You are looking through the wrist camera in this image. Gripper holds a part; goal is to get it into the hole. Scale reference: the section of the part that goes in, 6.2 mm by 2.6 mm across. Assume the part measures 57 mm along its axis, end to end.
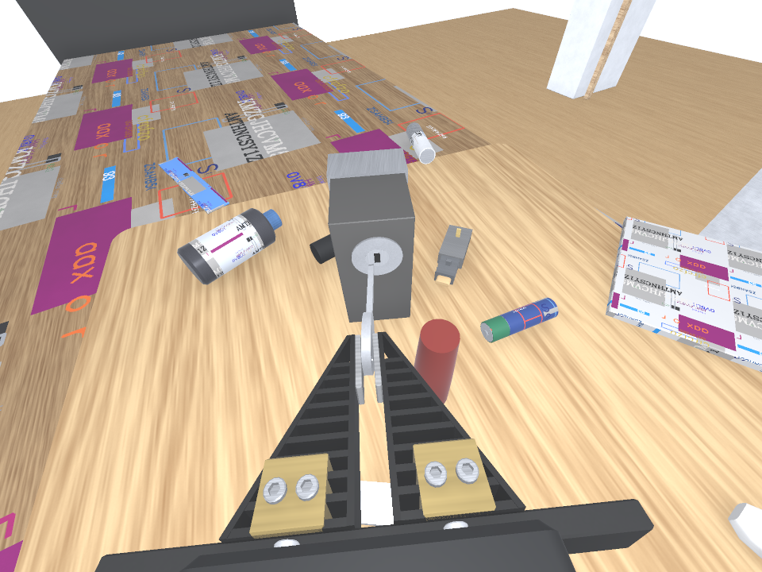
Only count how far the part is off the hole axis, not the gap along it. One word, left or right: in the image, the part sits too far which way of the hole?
left
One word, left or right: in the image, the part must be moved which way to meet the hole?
right
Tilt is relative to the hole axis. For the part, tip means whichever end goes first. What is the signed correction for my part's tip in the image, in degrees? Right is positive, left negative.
-5°
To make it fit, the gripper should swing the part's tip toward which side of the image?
Left
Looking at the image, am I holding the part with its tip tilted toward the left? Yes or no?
No
